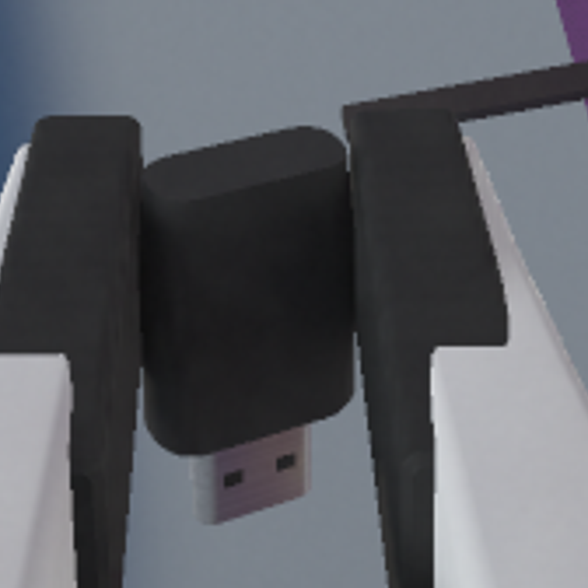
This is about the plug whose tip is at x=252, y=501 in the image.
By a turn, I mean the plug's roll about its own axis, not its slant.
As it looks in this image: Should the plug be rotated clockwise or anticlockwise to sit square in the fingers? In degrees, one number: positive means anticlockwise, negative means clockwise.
-23
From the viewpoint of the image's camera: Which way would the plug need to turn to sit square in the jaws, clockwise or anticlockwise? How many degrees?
Clockwise, 23 deg
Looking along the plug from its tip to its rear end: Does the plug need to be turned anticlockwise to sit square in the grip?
Yes
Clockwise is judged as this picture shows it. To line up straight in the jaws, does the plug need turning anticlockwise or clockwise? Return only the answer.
Clockwise
